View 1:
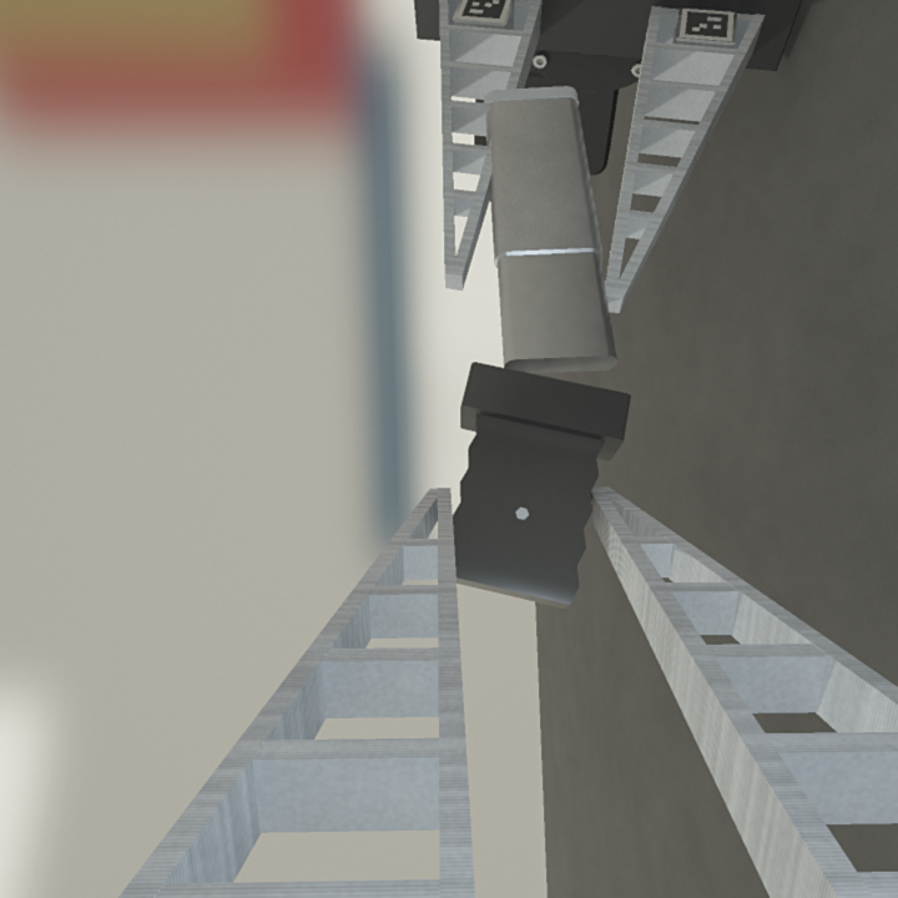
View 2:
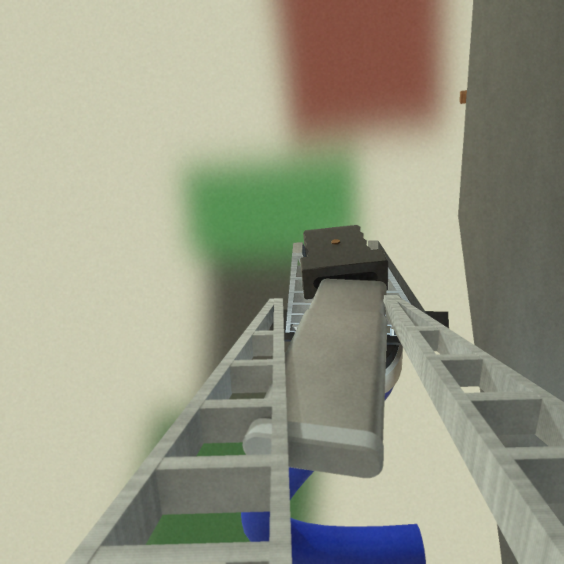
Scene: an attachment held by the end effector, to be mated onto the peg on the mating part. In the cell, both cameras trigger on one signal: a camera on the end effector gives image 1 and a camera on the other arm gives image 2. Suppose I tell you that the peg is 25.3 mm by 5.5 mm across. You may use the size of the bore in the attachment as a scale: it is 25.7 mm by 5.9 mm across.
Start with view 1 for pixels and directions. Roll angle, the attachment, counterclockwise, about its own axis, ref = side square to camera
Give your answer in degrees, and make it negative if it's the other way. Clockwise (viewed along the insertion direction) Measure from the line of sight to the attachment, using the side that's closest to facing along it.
-2
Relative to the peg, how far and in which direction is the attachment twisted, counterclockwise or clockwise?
It's twisted 3° clockwise.
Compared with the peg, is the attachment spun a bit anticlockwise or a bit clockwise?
clockwise
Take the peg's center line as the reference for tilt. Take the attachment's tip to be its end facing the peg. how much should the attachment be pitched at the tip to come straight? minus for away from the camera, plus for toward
-9°
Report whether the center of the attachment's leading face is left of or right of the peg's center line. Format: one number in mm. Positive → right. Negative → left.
-3
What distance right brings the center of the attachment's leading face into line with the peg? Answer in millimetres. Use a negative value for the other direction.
3
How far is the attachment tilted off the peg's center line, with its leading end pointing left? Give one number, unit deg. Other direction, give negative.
-16
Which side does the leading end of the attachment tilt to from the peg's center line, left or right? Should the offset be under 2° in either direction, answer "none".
right
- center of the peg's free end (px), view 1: [560, 365]
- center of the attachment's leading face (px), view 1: [547, 390]
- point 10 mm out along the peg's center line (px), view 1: [564, 402]
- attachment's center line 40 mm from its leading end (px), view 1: [509, 568]
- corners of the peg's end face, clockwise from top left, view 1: [504, 359], [618, 355], [614, 370], [504, 374]
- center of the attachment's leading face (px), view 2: [345, 280]
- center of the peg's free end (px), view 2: [352, 286]
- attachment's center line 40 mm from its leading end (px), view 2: [332, 239]
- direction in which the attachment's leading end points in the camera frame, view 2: [0.03, 0.50, -0.87]
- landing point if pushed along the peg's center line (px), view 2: [343, 286]
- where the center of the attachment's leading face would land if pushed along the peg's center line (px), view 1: [544, 365]
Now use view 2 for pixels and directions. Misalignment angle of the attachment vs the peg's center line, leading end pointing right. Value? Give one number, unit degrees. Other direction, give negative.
17
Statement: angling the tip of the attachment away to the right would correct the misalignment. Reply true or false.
false
